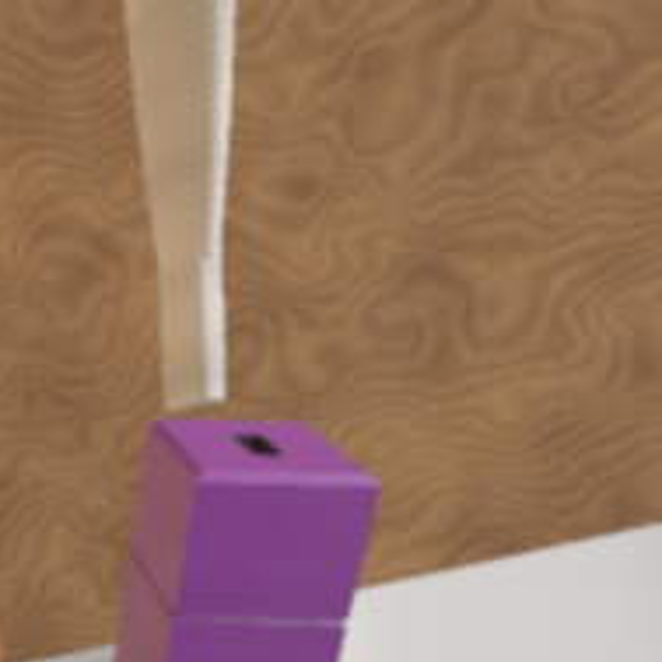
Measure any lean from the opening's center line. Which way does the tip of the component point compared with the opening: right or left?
Right

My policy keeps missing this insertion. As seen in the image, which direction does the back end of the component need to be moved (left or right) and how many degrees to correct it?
Right, 12 degrees

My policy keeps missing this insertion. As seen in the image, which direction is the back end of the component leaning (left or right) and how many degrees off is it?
Left, 12 degrees

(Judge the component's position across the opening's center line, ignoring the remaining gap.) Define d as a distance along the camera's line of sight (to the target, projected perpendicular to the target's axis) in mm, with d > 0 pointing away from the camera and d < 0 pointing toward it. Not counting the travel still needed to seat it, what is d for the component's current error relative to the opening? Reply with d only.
-5.3

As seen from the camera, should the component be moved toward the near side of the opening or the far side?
far

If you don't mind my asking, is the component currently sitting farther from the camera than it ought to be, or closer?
closer

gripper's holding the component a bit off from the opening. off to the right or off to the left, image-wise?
to the left

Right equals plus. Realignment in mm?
2.9 mm

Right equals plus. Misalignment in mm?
-2.9 mm

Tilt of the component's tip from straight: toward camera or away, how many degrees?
Toward, 15°
